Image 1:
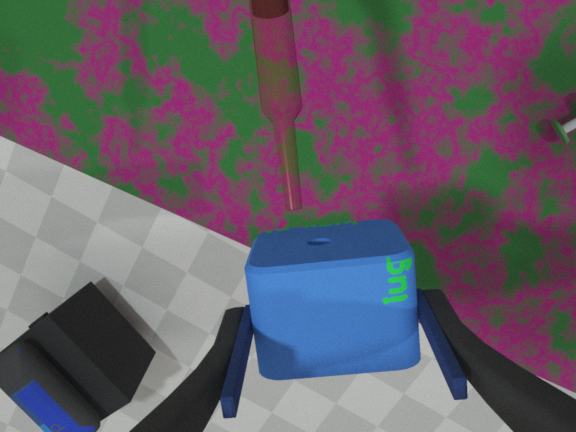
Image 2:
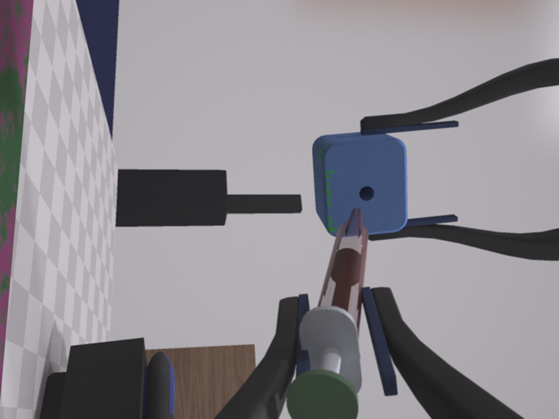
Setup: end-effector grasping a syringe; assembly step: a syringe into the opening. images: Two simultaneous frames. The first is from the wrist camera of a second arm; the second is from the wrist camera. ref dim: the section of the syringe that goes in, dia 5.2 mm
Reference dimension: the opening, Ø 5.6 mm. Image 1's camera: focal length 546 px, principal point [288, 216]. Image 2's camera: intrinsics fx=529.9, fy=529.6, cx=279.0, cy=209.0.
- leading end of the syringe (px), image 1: [293, 209]
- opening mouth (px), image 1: [318, 241]
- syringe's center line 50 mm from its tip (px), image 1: [269, 4]
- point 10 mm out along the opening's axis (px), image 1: [314, 199]
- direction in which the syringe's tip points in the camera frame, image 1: [0.11, 0.99, -0.03]
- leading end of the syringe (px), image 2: [356, 213]
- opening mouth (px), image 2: [366, 193]
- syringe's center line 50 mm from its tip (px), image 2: [347, 265]
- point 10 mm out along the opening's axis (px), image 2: [373, 199]
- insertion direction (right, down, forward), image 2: [-0.08, -0.25, 0.97]
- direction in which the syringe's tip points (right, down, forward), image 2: [0.19, -0.28, 0.94]
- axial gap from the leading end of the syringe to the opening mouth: 6.9 mm
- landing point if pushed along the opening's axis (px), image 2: [352, 208]
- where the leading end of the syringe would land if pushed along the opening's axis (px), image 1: [296, 237]

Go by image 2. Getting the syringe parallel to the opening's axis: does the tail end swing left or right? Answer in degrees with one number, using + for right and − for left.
15

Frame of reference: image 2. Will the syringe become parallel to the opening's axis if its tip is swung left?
yes

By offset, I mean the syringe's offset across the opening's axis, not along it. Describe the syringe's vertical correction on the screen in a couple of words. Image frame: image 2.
Move it up

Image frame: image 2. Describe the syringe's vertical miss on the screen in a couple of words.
Too far down

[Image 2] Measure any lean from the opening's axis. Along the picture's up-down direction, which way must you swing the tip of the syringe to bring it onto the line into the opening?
Downward

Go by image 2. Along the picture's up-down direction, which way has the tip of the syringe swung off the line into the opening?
Upward

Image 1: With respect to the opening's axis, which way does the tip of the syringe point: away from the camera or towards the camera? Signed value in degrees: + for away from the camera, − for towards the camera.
-15
